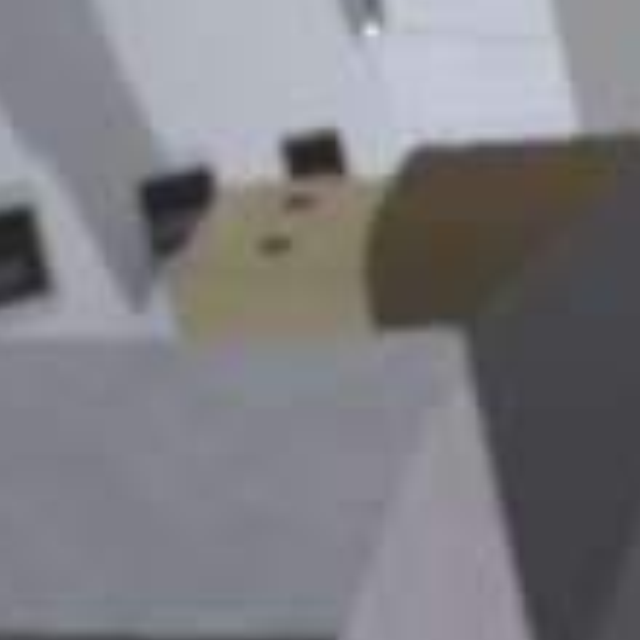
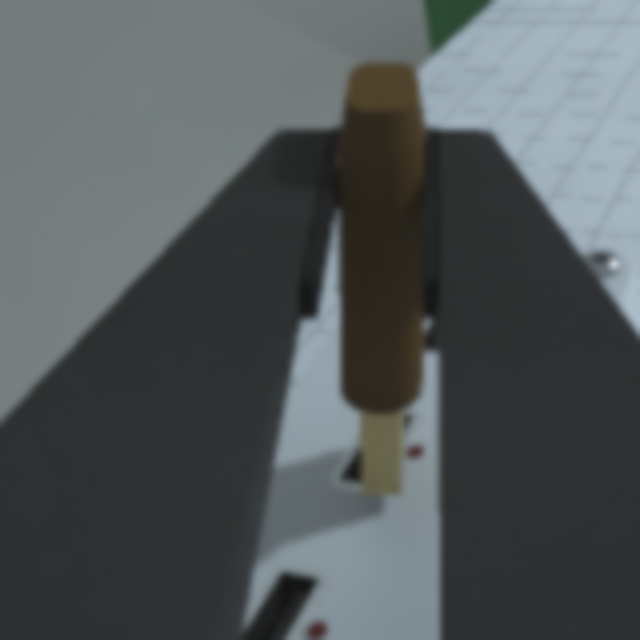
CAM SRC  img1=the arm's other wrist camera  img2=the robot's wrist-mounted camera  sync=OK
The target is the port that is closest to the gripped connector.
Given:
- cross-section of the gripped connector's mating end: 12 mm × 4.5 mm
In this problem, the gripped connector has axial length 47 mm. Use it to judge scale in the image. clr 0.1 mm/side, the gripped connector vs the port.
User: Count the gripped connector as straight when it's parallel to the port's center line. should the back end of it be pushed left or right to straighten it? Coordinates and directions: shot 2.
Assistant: left
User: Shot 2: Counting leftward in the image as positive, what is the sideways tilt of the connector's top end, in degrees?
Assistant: -8°
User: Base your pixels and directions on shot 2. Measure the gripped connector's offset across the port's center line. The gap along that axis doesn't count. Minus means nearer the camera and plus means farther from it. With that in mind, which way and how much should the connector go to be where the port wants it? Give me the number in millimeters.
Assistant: +5.0 mm
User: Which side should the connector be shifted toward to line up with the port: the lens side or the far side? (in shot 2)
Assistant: the far side
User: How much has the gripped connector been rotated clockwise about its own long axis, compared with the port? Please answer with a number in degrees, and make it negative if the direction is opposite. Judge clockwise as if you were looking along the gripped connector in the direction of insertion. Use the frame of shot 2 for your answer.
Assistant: -21
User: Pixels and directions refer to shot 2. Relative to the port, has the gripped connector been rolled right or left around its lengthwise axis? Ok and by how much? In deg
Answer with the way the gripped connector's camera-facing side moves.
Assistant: 21° right
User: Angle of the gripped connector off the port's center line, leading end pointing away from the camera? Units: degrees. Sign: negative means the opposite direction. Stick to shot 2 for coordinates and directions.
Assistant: 4
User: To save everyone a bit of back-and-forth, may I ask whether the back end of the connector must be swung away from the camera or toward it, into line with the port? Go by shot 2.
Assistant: Away
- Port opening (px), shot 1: (182, 210)
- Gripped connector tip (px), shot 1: (202, 262)
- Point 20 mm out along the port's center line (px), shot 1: (496, 143)
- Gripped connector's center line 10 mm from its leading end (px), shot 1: (366, 256)
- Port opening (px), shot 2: (377, 447)
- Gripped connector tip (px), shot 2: (383, 457)
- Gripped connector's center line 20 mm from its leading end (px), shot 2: (383, 307)
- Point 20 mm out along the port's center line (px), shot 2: (352, 299)
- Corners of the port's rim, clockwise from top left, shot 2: (380, 411), (414, 416), (374, 485), (338, 480)
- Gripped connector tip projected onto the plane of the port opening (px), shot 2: (386, 473)
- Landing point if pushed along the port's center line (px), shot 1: (169, 268)
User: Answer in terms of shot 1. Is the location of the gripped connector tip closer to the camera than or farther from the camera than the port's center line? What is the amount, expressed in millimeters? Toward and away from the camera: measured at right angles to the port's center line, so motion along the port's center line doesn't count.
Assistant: 3.9 mm closer
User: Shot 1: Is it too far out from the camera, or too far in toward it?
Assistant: Too far in toward the camera, 3.9 mm.
